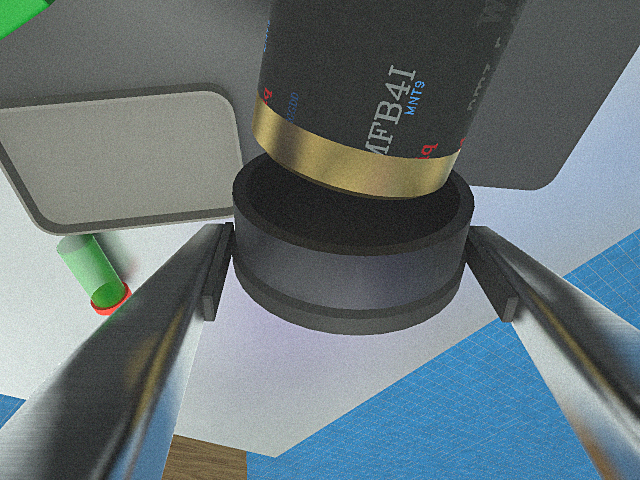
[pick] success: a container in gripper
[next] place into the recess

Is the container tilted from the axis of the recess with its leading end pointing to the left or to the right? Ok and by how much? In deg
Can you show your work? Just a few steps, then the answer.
Leading end at (348, 150)
30 mm back along its center line: (385, 27)
If it were straight, that would be at (358, 23)
The difference has a component of 27.9 px to the right
At about 4.57 px/mm, that's 27.9 / 4.57 = 6.1 mm
Its tail end leans asin(6.1 / 30) = 12° that way, so its leading end points to the left
Answer: left, 12 deg
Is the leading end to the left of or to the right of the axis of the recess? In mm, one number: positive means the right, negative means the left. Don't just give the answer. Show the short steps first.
Leading end at (348, 150), recess at (351, 184)
Gap along the axis ≈ 9.5 mm
Pushed straight in, it lands at (346, 183)
Its miss has a component of 5.6 px to the left
Scale that way ≈ 3.73 px/mm
Offset = 5.6 / 3.73 = 1.5 mm
Answer: -1.5
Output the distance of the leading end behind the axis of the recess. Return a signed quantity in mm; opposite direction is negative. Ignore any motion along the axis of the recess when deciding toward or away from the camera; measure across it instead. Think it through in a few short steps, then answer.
Leading end at (348, 150), recess at (351, 184)
Gap along the axis ≈ 9.5 mm
Pushed straight in, it lands at (346, 183)
Its miss has a component of 0.8 px away from the viewer
Scale that way ≈ 1.75 px/mm
Offset = 0.8 / 1.75 = 0.5 mm
Answer: 0.5
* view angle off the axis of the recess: 62 deg
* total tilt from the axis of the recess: 12 deg
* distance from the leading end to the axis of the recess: 1.6 mm
